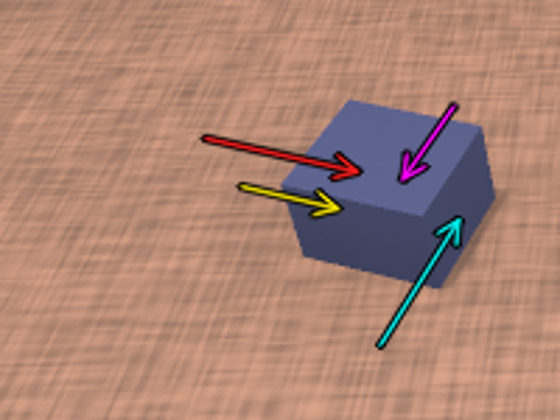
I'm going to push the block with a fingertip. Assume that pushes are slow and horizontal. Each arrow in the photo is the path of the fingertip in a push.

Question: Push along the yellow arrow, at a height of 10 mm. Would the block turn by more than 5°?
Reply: Yes
